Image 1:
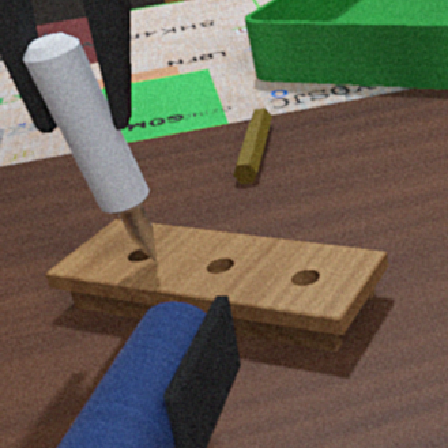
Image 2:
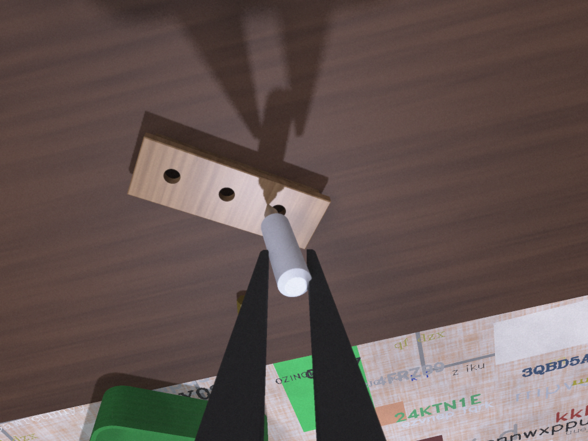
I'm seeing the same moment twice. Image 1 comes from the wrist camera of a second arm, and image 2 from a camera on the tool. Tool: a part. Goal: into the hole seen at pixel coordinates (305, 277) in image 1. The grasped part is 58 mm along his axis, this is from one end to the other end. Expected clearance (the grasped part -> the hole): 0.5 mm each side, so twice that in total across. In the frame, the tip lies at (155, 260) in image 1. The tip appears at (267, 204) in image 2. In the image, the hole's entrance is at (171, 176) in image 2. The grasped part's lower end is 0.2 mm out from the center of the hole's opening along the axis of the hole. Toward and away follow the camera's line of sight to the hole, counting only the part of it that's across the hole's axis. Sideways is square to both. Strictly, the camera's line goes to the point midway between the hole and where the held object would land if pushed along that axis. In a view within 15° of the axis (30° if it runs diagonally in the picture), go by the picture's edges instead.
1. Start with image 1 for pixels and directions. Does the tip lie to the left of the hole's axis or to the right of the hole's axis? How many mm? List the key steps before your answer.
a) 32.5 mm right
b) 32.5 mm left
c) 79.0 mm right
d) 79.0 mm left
Tip at (155, 260), hole at (305, 277)
Gap along the axis ≈ 0.2 mm
Pushed straight in, it lands at (155, 260)
Its miss has a component of 141.5 px left
Scale that way ≈ 4.35 px/mm
Offset = 141.5 / 4.35 = 32.5 mm
Answer: b
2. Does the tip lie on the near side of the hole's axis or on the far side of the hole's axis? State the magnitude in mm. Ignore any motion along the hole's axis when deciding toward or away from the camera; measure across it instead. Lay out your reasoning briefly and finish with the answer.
Image 1: tip at (155, 260), hole at (305, 277)
Image 2: tip at (267, 204), hole at (171, 176)
Let g be the gap along the axis, d the offset away from image 1's camera, and s the offset to the right in image 1
s ≈ -32.5 mm
In image 1 it looks 11.6 mm out along the axis: 0.84 g + 0.54 d + 0.06 s = 11.6
In image 2 it looks 40.6 mm across the axis (right is positive): 0.58 d - 0.81 s = 40.6
Solving: g = 0.3 mm, d = 24.6 mm
Answer: far side, 24.6 mm
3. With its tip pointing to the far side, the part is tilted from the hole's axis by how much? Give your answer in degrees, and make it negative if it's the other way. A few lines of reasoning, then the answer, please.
If it were straight, the part would be seen about 61° from end-on
It's seen about 60° from end-on
Its tail end leans 61 - 60 = 1° to the near side, so its tip points to the far side
Answer: 1
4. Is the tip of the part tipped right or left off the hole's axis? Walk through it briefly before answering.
Tip at (155, 260)
50 mm back along its center line: (63, 74)
If it were straight, that would be at (95, 65)
The difference has a component of 32.4 px left
At about 5.05 px/mm, that's 32.4 / 5.05 = 6.4 mm
Its tail end leans asin(6.4 / 50) = 7° that way, so its tip points right
Answer: right
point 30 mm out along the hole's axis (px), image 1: (282, 161)
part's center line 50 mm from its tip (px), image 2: (291, 272)
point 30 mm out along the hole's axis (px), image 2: (161, 216)
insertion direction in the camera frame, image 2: [-0.08, -0.55, 0.83]
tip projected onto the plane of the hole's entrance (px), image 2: (267, 204)
